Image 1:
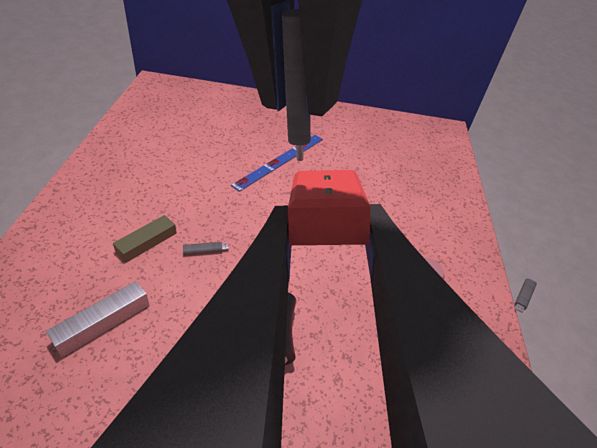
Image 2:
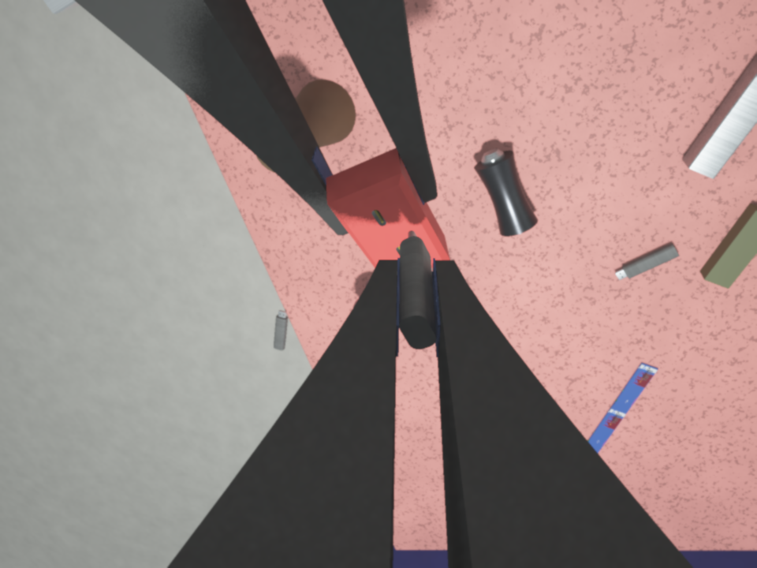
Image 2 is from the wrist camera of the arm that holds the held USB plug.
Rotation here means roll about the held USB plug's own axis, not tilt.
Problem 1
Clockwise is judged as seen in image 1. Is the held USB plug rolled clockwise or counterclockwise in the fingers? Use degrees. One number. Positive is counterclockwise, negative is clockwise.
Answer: +25
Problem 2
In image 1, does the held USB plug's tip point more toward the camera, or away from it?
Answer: away
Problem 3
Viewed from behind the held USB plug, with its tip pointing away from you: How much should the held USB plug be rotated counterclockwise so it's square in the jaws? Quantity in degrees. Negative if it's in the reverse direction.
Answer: -25
